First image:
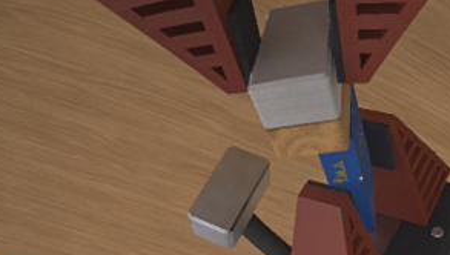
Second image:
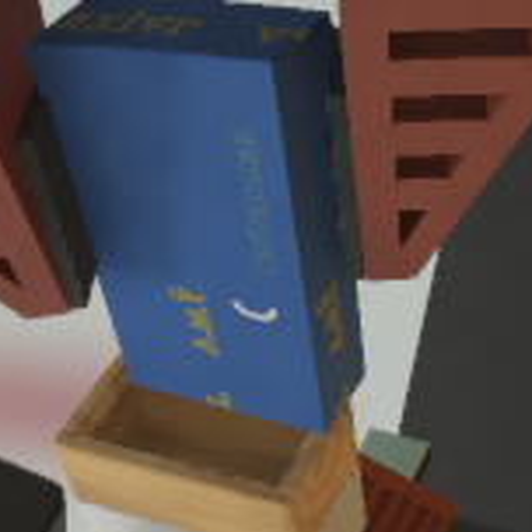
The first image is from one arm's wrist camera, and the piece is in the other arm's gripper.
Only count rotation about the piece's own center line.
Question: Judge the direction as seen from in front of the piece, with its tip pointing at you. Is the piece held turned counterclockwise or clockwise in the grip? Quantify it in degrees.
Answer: Counterclockwise, 26.1 degrees

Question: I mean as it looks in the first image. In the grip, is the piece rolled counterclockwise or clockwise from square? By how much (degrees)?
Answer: Counterclockwise, 26.1 degrees

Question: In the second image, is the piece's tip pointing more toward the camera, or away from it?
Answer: Away
